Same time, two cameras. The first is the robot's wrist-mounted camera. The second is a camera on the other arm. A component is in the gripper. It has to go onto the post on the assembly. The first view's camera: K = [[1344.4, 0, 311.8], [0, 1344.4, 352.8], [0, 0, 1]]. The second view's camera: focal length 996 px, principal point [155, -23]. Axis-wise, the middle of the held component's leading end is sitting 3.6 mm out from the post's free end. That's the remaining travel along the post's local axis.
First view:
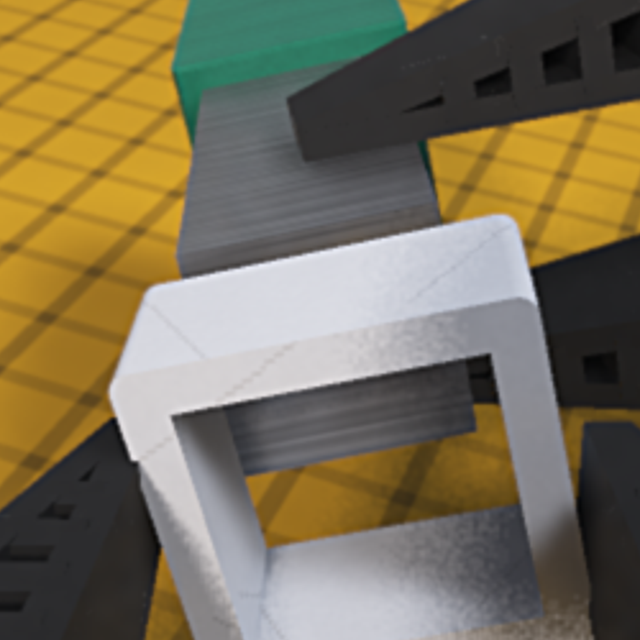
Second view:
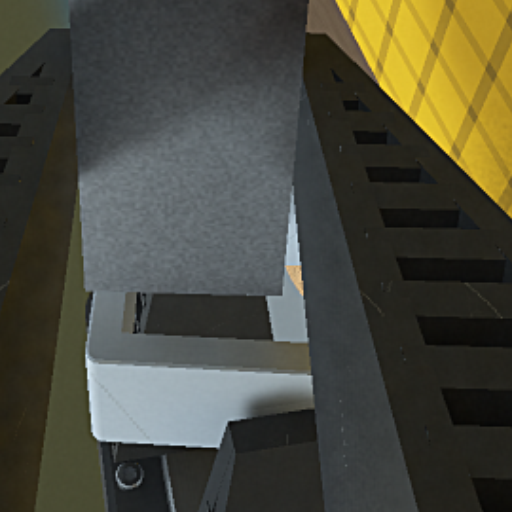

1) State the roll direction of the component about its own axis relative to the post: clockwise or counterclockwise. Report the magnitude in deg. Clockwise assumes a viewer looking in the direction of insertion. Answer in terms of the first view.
Counterclockwise, 2°
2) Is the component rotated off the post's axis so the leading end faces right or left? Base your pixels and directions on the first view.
Right
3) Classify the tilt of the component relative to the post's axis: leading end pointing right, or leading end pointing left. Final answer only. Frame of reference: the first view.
Right
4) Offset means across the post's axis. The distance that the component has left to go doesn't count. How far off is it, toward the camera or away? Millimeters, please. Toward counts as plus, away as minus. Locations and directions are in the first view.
-5.0 mm
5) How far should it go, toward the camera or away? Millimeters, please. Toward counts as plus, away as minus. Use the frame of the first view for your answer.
+5.0 mm
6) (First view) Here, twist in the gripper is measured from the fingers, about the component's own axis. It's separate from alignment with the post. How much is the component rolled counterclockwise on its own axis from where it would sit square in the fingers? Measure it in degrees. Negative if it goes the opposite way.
+13
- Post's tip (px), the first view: [332, 346]
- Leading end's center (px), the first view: [365, 414]
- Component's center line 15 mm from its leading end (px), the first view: [363, 511]
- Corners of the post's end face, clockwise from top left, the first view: [175, 256], [437, 201], [477, 431], [236, 479]
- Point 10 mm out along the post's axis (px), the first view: [337, 400]
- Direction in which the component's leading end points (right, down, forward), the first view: [0.04, -0.45, 0.89]
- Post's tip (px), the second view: [184, 222]
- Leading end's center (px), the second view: [225, 254]
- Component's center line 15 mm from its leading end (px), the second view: [222, 329]
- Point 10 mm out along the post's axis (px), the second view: [183, 279]
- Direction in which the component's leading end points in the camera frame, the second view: [-0.01, -0.81, -0.58]
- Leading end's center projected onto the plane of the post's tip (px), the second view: [226, 233]
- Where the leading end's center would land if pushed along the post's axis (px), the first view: [362, 394]
